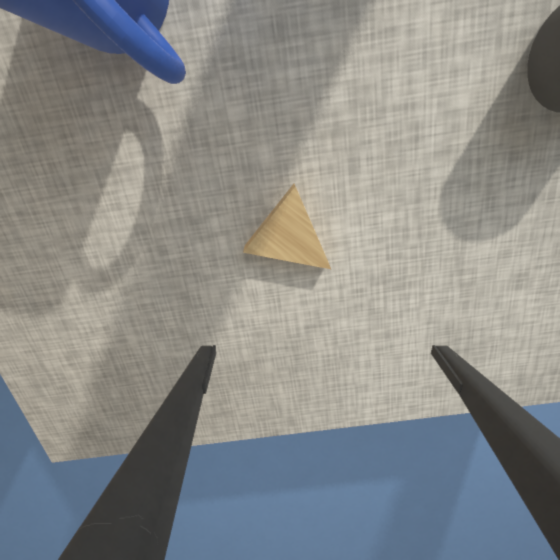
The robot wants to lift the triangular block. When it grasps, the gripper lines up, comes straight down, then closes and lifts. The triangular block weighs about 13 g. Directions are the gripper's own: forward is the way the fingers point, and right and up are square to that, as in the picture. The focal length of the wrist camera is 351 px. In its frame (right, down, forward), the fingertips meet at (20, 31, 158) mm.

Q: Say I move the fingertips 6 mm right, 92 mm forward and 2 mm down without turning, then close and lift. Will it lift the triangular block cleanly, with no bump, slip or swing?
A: No.

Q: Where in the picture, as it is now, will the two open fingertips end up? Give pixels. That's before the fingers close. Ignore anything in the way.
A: (245, 273) and (385, 274)

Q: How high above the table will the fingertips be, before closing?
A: 9 mm
